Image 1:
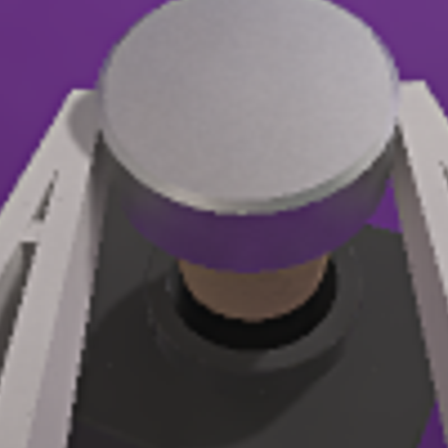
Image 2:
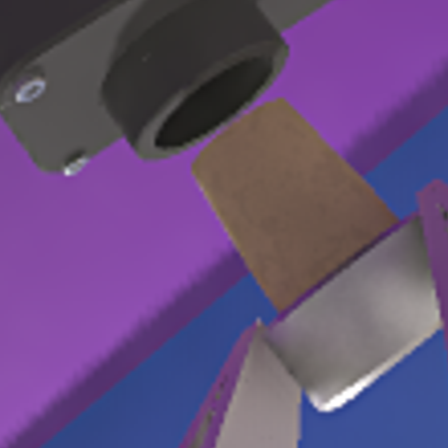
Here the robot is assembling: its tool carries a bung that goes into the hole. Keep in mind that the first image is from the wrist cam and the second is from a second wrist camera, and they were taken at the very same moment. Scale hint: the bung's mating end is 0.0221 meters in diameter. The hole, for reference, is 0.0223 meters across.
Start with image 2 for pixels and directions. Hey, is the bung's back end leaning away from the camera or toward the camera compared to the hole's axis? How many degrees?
away, 0.4°
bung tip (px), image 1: x=253, y=260
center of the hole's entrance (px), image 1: x=253, y=281
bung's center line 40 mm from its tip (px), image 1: x=247, y=84
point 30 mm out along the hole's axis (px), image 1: x=251, y=170
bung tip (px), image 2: x=239, y=136
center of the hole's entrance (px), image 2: x=215, y=103
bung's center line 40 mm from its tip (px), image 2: x=404, y=348
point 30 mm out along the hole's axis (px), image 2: x=333, y=261
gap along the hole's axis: 6.5 mm
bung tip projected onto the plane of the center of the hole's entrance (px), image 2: x=215, y=103
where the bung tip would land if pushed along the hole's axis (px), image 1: x=253, y=280
